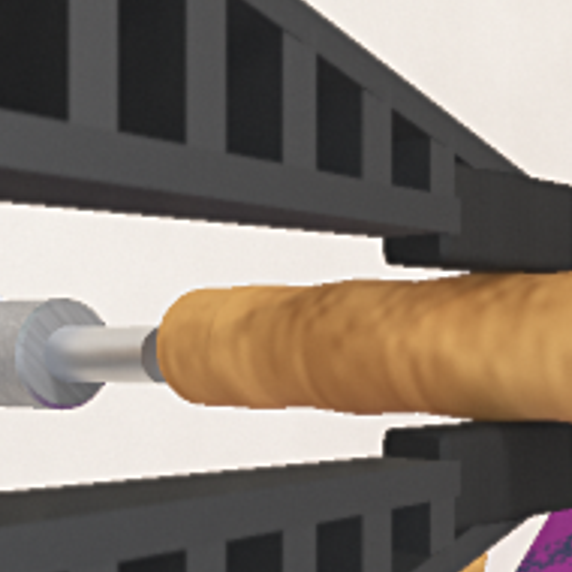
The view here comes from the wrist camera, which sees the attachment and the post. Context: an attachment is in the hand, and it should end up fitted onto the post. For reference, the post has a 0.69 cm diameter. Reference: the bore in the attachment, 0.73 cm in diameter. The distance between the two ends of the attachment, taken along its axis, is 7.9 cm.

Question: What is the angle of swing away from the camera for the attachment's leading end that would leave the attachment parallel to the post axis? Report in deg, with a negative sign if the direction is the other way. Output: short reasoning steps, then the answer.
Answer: If it were straight, the attachment would be seen about 42° from end-on
It's seen about 37° from end-on
Its back end leans 42 - 37 = 5° closer to the camera, so its leading end points farther from the camera
=> -5
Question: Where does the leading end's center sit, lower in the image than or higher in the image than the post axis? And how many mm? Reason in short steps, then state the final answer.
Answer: Leading end at (205, 346), post at (165, 354)
Gap along the axis ≈ 8.1 mm
Pushed straight on, it lands at (157, 346)
Its miss has a component of 8.0 px up in the image
Scale that way ≈ 8.56 px/mm
Offset = 8.0 / 8.56 = 0.9 mm
=> Higher, 0.9 mm
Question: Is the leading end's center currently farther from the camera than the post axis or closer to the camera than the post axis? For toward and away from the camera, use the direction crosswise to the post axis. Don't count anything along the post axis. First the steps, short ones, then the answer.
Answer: Leading end at (205, 346), post at (165, 354)
Gap along the axis ≈ 8.1 mm
Pushed straight on, it lands at (157, 346)
Its miss has a component of 8.0 px closer to the camera
Scale that way ≈ 6.9 px/mm
Offset = 8.0 / 6.9 = 1.2 mm
=> Closer
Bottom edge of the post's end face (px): (164, 384)
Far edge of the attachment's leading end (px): (251, 347)
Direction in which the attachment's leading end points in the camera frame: [-0.79, 0.00, 0.62]
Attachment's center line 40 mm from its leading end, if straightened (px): (503, 347)
